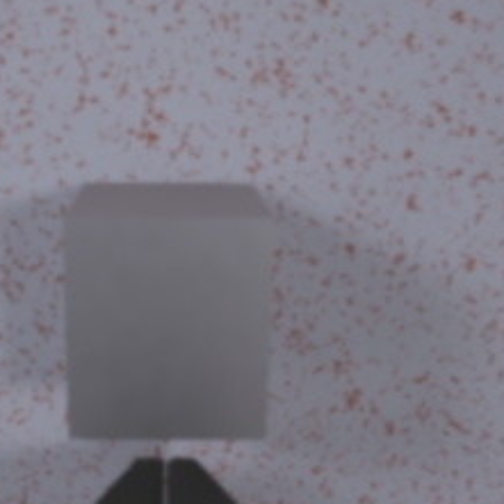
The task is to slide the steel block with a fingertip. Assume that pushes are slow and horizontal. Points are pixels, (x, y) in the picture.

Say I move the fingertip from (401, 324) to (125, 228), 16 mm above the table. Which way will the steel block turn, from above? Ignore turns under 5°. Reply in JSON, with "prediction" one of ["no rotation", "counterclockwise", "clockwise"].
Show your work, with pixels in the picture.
In the picture, it goes mostly left.
The center of mass is at (167, 300). Projected to the push's height, it's at (167, 306).
The push's line passes above the center of mass.
Pushing left, above the center of mass, turns it counterclockwise.
Answer: {"prediction": "counterclockwise"}
